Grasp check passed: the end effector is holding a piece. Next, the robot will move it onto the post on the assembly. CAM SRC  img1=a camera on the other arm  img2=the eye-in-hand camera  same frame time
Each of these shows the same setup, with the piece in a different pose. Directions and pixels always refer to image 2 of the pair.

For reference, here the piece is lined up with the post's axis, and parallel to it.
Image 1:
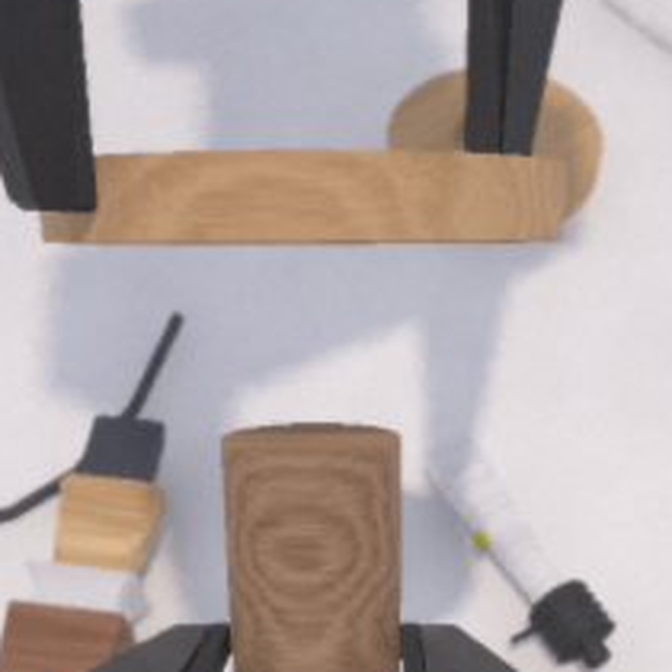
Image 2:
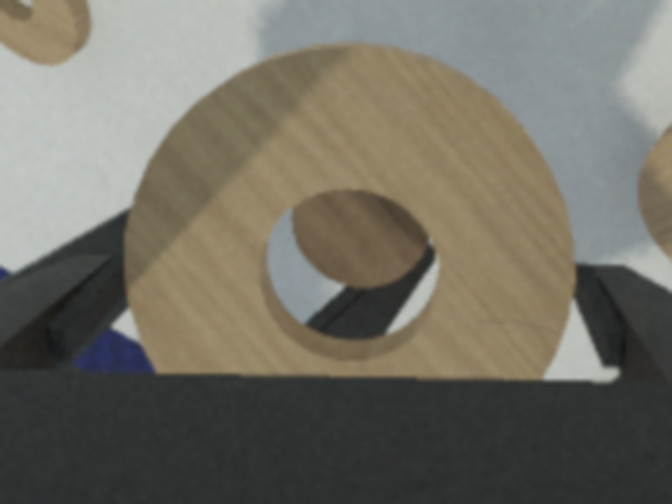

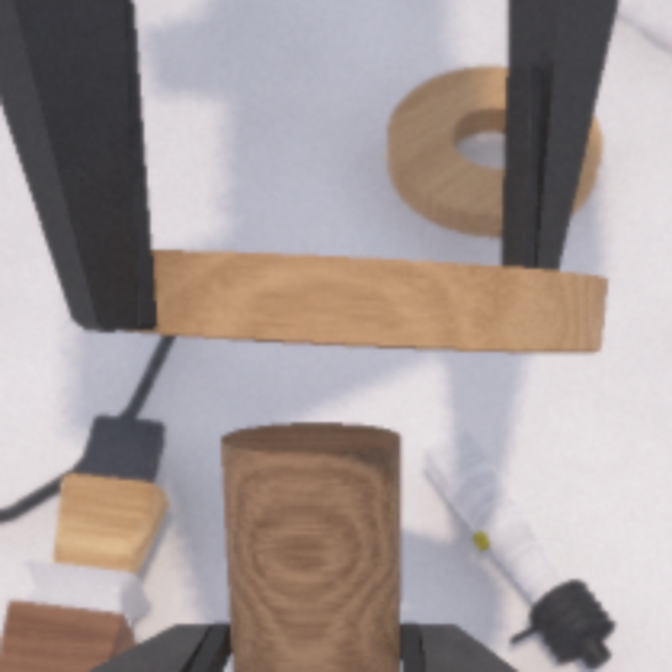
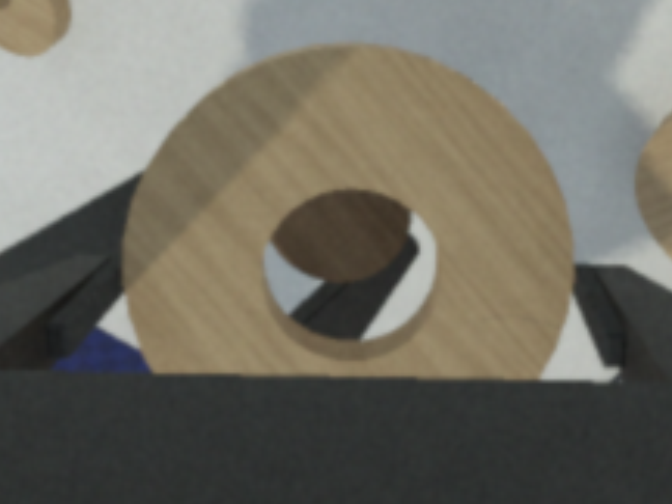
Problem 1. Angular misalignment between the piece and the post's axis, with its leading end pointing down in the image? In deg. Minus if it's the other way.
0
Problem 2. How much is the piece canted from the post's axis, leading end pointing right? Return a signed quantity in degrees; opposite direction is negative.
-5
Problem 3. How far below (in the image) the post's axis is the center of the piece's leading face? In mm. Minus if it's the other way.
+4.1
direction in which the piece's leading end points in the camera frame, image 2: [-0.07, -0.30, 0.95]
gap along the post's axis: 11.5 mm

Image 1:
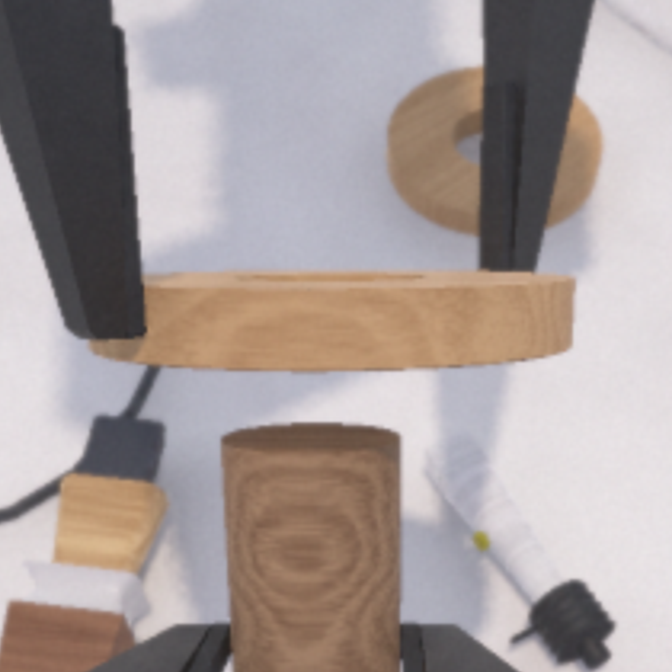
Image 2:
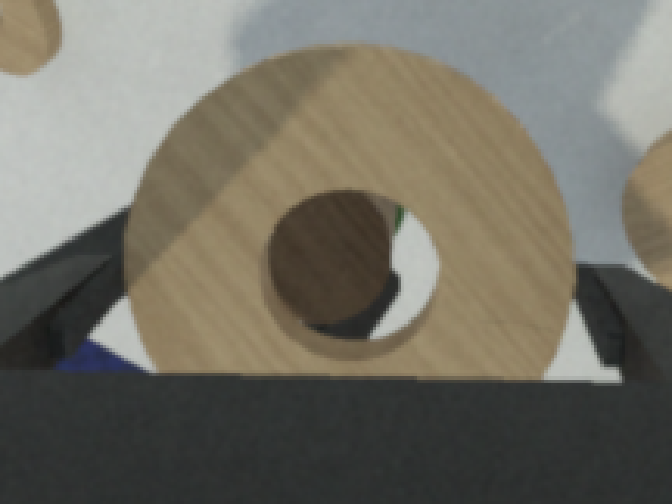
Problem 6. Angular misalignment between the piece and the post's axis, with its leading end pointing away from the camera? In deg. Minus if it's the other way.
0
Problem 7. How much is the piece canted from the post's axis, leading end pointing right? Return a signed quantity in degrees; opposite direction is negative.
0
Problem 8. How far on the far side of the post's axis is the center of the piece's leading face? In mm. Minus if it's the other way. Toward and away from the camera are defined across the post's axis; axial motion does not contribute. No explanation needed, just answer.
-3.4
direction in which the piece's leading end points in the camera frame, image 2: [0.01, -0.31, 0.95]
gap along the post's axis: 10.2 mm
